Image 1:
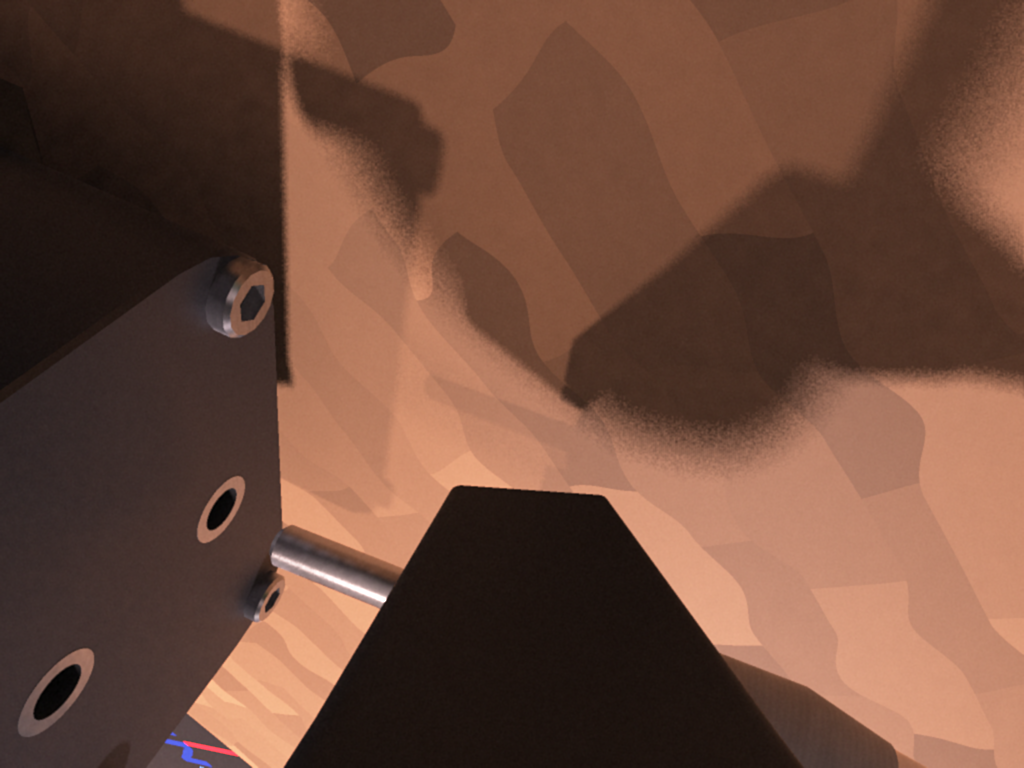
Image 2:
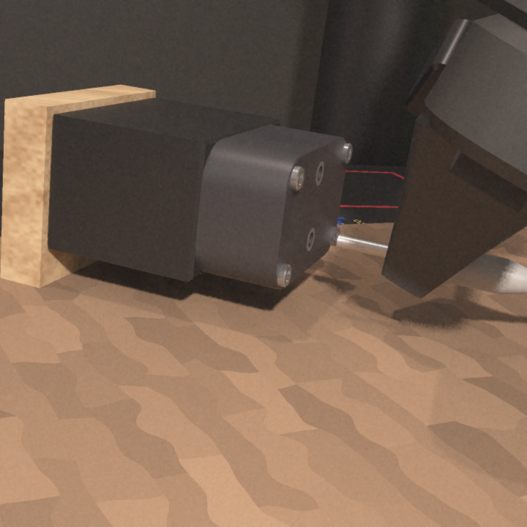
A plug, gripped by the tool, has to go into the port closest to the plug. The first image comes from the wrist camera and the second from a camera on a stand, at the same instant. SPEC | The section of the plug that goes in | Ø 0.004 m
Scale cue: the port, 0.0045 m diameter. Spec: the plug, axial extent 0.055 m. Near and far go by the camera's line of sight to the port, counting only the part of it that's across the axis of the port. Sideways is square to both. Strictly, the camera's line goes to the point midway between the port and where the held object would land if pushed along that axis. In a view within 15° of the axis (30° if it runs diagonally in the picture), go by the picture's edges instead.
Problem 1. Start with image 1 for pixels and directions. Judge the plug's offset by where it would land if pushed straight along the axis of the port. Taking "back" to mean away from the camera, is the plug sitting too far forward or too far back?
too far forward
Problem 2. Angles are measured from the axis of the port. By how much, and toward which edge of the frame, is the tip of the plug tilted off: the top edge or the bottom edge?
4° toward the bottom edge
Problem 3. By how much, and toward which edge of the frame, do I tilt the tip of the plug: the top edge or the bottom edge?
4° toward the top edge
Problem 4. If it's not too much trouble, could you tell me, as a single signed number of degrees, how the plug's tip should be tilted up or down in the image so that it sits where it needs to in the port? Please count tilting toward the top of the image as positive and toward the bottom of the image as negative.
+4°
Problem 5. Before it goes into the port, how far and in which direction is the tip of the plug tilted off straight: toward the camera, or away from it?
4° away from the camera
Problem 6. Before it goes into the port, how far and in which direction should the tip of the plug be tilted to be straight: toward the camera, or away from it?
4° toward the camera
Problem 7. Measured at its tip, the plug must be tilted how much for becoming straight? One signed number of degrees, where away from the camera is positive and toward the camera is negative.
-4°
